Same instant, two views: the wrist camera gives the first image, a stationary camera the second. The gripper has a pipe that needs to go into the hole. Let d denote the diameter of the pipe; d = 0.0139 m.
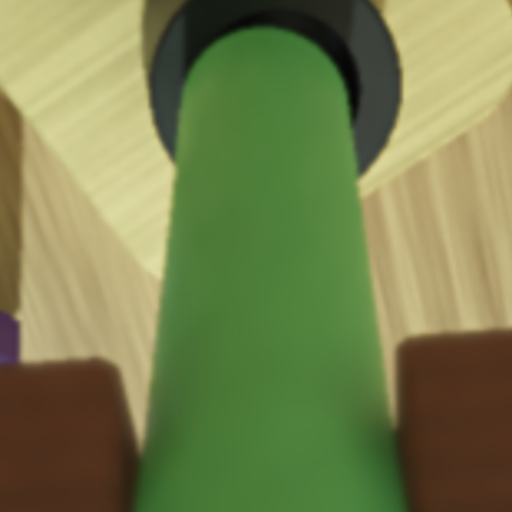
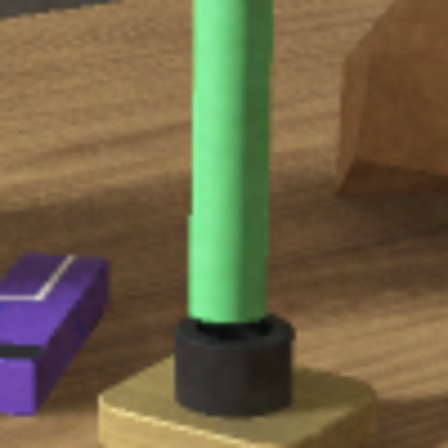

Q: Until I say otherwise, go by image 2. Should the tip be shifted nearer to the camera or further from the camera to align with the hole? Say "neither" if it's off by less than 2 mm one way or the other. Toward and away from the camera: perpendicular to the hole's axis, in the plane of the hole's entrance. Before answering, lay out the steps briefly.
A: Image 2: tip at (227, 313), hole at (234, 327)
Image 1: tip at (264, 112), hole at (277, 93)
Let g be the gap along the axis, d the offset away from image 2's camera, and s the offset to the right in image 2
s ≈ -1.3 mm
In image 2 it looks 2.4 mm out along the axis: 0.94 g + 0.33 d = 2.4
In image 1 it looks 1.1 mm out along the axis: 0.34 g - 0.64 d - 0.69 s = 1.1
Solving: g = 2.2 mm, d = 0.9 mm
Answer: neither
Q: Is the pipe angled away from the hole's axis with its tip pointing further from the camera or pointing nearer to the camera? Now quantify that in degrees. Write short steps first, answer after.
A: If it were straight, the pipe would be seen about 71° from end-on
It's seen about 77° from end-on
Its back end leans 77 - 71 = 6° further from the camera, so its tip points nearer to the camera
Answer: 6 degrees nearer
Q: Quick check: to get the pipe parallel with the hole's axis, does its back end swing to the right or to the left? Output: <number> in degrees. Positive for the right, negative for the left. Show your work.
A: Tip at (227, 313)
50 mm back along its center line: (233, 39)
If it were straight, that would be at (232, 44)
The difference has a component of 1.4 px to the right
At about 5.66 px/mm, that's 1.4 / 5.66 = 0.2 mm
Its back end leans asin(0.2 / 50) = 0° that way
Answer: 0
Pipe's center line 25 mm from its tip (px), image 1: (266, 214)
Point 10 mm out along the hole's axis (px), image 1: (291, 136)
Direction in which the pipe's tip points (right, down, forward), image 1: [-0.05, -0.52, 0.85]
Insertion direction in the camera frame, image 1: [-0.15, -0.56, 0.81]
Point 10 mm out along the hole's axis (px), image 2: (235, 274)
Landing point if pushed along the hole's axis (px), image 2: (227, 325)
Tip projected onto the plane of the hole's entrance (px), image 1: (262, 103)
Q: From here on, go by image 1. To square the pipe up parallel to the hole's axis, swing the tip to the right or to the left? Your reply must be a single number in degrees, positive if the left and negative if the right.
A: 5
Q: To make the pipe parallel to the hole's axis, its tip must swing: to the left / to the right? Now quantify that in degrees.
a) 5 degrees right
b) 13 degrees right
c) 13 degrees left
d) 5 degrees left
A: d
